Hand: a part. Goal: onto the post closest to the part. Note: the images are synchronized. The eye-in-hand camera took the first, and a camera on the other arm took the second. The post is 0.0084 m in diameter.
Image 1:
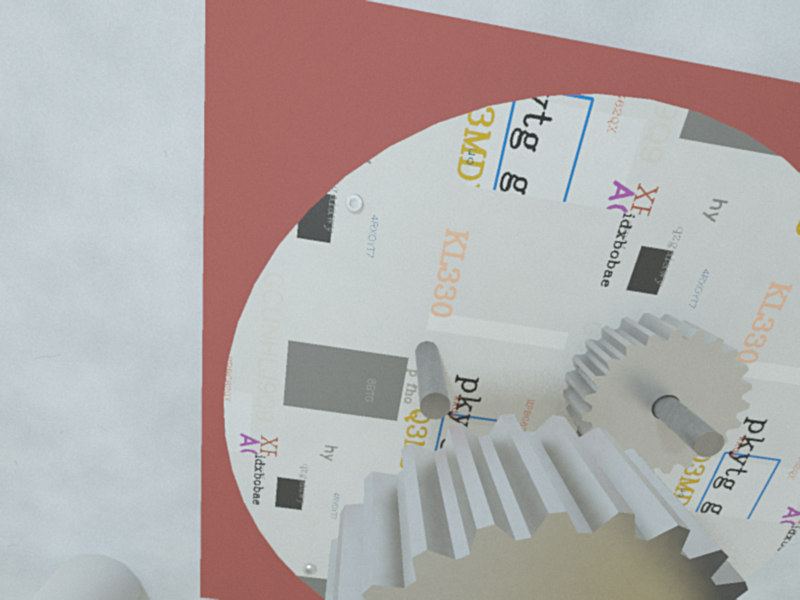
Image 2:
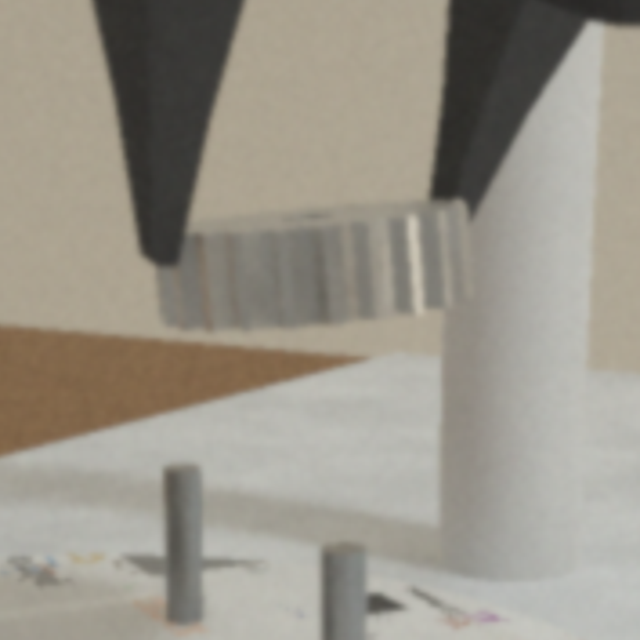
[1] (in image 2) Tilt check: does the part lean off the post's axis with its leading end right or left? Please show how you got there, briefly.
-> Leading end at (317, 307)
10 mm back along its center line: (312, 250)
If it were straight, that would be at (317, 249)
The difference has a component of 5.2 px left
At about 5.79 px/mm, that's 5.2 / 5.79 = 0.9 mm
Its tail end leans asin(0.9 / 10) = 5° that way, so its leading end points right
=> Right

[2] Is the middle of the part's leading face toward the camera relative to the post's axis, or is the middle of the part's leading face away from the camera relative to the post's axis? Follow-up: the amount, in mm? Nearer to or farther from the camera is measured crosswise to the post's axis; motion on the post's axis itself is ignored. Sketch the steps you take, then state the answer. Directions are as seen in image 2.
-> Image 2: leading end at (317, 307), post at (343, 548)
Image 1: leading end at (498, 552), post at (435, 406)
Let g be the gap along the axis, d the offset away from image 2's camera, and s the offset to the right in image 2
s ≈ -4.7 mm
In image 2 it looks 41.5 mm out along the axis: 0.97 g + 0.25 d = 41.5
In image 1 it looks 6.6 mm across the axis (right is positive): -0.7 d - 0.71 s = 6.6
Solving: g = 44.0 mm, d = -4.7 mm
=> Toward, 4.7 mm

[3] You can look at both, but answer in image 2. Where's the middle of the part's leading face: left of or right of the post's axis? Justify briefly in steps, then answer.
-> Leading end at (317, 307), post at (343, 548)
Gap along the axis ≈ 44.1 mm
Pushed straight on, it lands at (317, 554)
Its miss has a component of 26.0 px left
Scale that way ≈ 5.55 px/mm
Offset = 26.0 / 5.55 = 4.7 mm
=> Left
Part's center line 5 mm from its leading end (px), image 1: (508, 583)
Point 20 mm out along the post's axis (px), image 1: (442, 456)
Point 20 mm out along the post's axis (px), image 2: (343, 439)
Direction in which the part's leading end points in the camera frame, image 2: [0.09, 0.98, 0.20]
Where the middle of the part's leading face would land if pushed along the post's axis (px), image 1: (459, 402)

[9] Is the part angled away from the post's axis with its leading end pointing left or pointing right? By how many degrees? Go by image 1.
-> Left, 3°

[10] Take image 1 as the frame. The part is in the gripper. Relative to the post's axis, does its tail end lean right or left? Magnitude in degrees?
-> Right, 3°

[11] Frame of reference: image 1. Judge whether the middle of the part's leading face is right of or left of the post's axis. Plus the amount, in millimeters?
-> Right, 6.6 mm
